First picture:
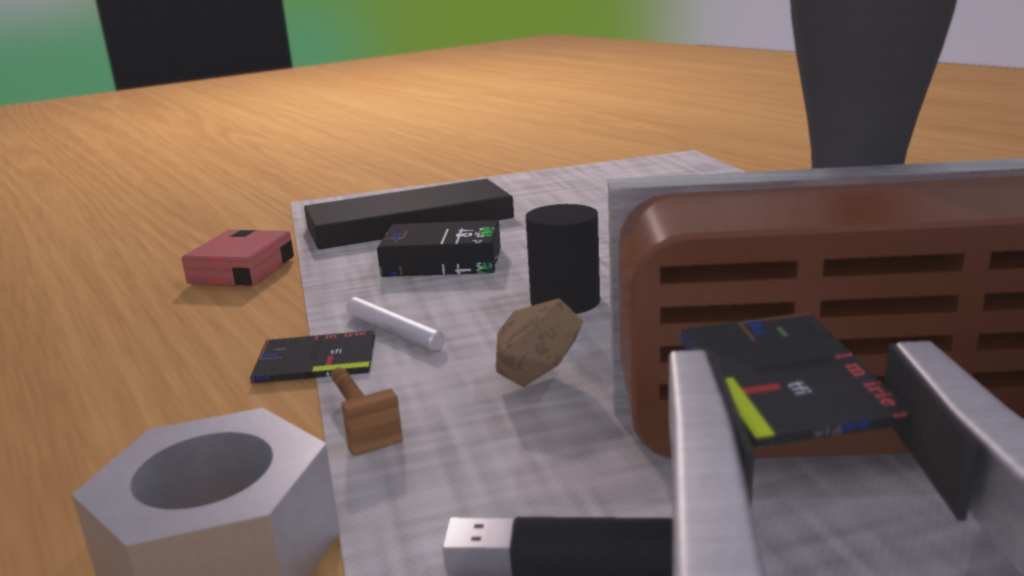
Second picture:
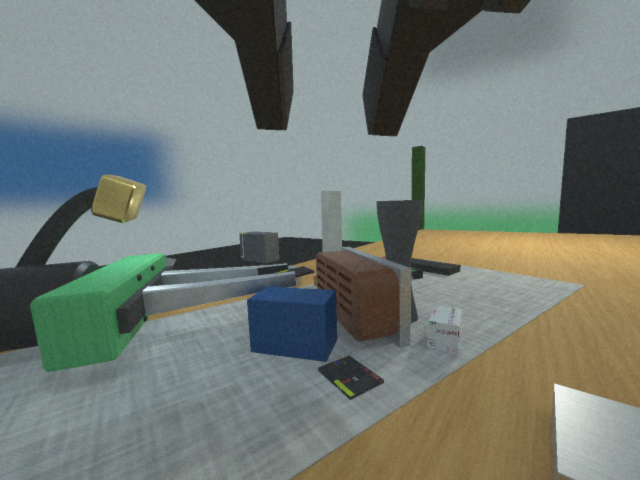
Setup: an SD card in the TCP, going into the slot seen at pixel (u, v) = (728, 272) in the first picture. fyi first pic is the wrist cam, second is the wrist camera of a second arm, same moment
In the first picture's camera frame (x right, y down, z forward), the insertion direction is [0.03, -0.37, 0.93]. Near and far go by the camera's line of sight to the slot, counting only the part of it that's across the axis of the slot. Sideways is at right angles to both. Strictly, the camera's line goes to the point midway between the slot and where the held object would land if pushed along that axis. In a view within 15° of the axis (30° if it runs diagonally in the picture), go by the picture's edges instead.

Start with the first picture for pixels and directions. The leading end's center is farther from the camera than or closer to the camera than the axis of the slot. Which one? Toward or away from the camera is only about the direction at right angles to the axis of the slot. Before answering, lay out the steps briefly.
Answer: The first picture: leading end at (744, 325), slot at (728, 272)
The second picture: leading end at (308, 269), slot at (320, 262)
Let g be the gap along the axis, d the offset away from the first picture's camera, and s the offset to the right in the first picture
s ≈ -2.0 mm
In the first picture it looks 9.5 mm out along the axis: 0.4 g + 0.92 d + 0.01 s = 9.5
In the second picture it looks 11.7 mm out along the axis: 0.96 g - 0.07 d - 0.27 s = 11.7
Solving: g = 12.0 mm, d = 5.1 mm
=> Farther
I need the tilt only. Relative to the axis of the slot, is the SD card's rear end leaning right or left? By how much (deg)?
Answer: 8 degrees right
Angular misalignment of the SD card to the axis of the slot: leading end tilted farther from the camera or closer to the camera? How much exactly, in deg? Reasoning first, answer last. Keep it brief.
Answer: Leading end at (744, 325)
30 mm back along its center line: (827, 423)
If it were straight, that would be at (789, 410)
The difference has a component of 30.4 px farther from the camera
At about 5.95 px/mm, that's 30.4 / 5.95 = 5.1 mm
Its rear end leans asin(5.1 / 30) = 10° that way, so its leading end points closer to the camera
=> 10 degrees closer
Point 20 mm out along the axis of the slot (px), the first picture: (752, 315)
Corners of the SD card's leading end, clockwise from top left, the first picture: (679, 328), (809, 311), (807, 321), (678, 339)
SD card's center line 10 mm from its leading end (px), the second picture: (299, 271)
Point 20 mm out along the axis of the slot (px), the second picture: (300, 264)
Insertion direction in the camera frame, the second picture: [0.95, -0.07, 0.29]
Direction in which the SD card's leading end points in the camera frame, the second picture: [0.87, -0.18, 0.46]
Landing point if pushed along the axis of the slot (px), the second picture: (321, 267)
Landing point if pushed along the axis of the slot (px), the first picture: (730, 299)
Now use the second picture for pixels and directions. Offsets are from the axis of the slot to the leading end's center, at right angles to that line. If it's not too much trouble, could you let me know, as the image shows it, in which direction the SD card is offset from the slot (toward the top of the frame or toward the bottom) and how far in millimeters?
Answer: Toward the bottom of the frame, 5.4 mm
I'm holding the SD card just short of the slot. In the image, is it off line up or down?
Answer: down
